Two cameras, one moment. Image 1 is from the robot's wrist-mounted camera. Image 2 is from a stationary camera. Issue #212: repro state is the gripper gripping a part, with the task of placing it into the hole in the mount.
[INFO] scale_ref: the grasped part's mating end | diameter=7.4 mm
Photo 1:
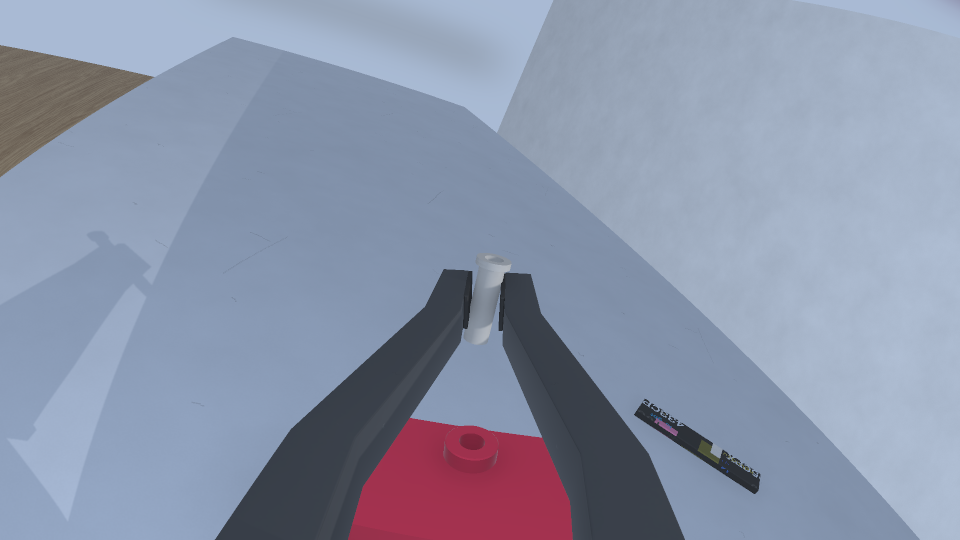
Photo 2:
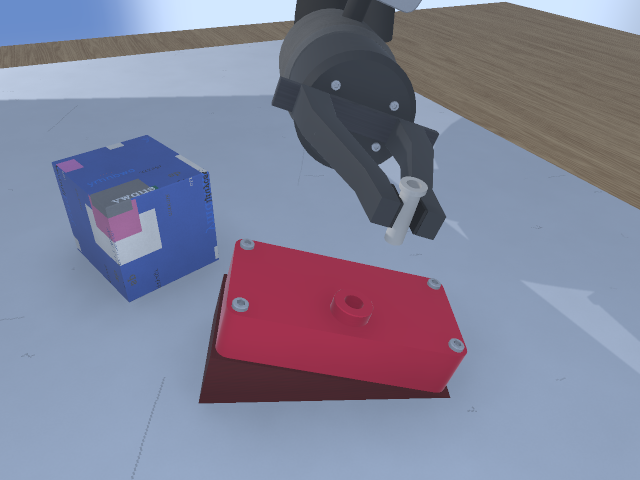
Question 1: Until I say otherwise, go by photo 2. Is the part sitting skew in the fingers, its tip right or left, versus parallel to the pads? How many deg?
10 degrees right
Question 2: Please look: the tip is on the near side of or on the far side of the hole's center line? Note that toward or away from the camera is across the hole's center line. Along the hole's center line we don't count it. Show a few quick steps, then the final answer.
Photo 2: tip at (393, 239), hole at (354, 301)
Photo 1: tip at (475, 339), hole at (472, 441)
Let g be the gap along the axis, d the offset away from photo 2's camera, and s the offset to the right in photo 2
s ≈ 4.3 mm
In photo 2 it looks 28.0 mm out along the axis: 0.8 g + 0.6 d - 0.01 s = 28.0
In photo 1 it looks 30.1 mm out along the axis: 0.76 g - 0.6 d + 0.25 s = 30.1
Solving: g = 36.6 mm, d = -2.0 mm
So: Near side
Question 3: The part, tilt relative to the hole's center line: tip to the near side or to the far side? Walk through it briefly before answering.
Tip at (393, 239)
20 mm back along its center line: (409, 196)
If it were straight, that would be at (413, 195)
The difference has a component of 2.3 px to the near side
At about 1.13 px/mm, that's 2.3 / 1.13 = 2.0 mm
Its tail end leans asin(2.0 / 20) = 6° that way, so its tip points to the far side
So: Far side
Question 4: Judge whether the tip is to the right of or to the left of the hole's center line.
Right
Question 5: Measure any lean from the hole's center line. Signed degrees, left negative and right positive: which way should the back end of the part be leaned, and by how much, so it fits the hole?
+3°
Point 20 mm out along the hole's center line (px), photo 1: (479, 392)
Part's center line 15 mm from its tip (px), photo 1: (486, 292)
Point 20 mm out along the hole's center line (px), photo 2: (369, 265)
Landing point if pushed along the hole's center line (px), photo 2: (362, 308)
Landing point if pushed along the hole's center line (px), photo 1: (463, 433)
